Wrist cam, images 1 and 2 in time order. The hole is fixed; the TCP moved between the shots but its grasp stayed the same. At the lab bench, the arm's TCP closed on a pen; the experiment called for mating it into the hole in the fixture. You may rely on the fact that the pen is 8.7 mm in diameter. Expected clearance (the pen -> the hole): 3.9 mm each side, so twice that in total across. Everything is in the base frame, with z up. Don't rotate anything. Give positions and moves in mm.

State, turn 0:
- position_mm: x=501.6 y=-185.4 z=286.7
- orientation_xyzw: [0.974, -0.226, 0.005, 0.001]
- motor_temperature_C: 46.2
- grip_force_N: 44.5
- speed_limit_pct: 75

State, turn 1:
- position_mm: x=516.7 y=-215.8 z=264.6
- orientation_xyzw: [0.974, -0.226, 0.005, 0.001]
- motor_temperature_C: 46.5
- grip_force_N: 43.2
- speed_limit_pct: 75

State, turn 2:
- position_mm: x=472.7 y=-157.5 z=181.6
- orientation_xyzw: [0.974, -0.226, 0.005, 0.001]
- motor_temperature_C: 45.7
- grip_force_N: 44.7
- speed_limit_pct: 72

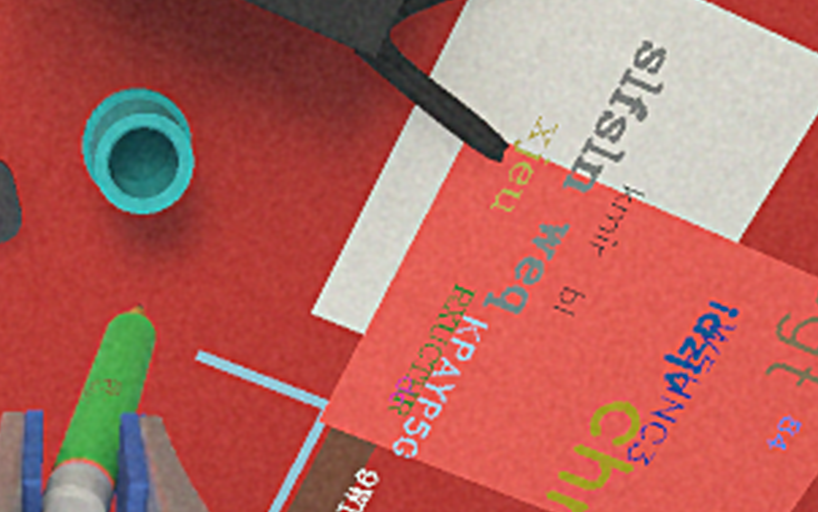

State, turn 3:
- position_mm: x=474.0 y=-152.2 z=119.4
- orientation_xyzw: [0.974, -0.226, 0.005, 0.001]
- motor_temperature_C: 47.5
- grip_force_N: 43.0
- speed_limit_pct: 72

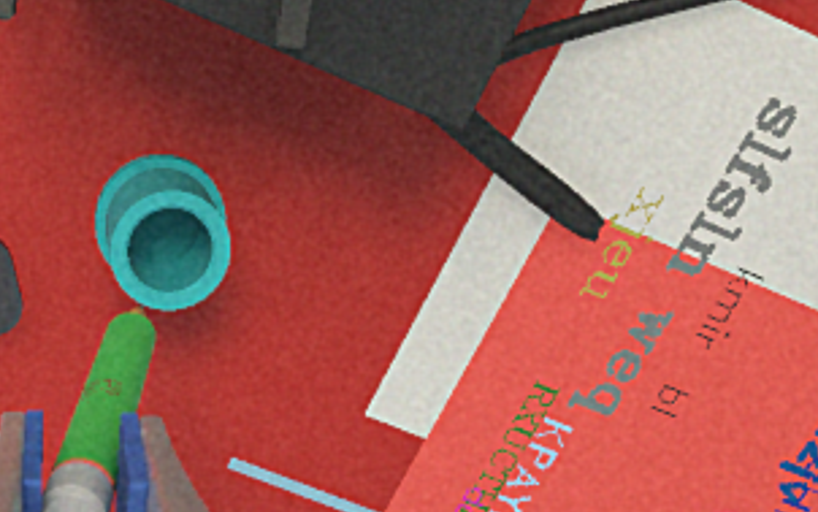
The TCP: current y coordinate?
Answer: -152.2

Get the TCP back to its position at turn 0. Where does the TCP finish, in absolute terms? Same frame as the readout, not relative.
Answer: x=501.6 y=-185.4 z=286.7

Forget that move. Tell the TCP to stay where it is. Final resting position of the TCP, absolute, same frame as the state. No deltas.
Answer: x=474.0 y=-152.2 z=119.4
